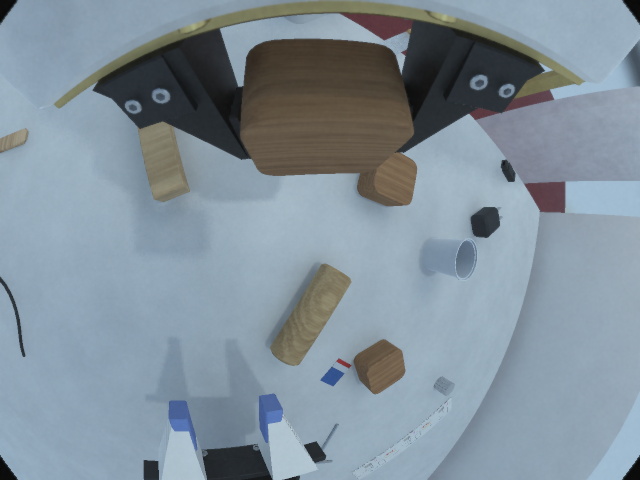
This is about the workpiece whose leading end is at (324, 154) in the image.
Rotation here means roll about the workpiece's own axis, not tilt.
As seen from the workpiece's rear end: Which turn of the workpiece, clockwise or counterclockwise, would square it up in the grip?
Clockwise
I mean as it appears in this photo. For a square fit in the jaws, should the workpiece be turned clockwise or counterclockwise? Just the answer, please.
Counterclockwise
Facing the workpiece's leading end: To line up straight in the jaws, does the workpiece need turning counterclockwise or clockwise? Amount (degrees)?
Counterclockwise, 6°
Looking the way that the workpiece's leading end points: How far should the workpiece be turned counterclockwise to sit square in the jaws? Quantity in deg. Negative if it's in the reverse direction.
-6
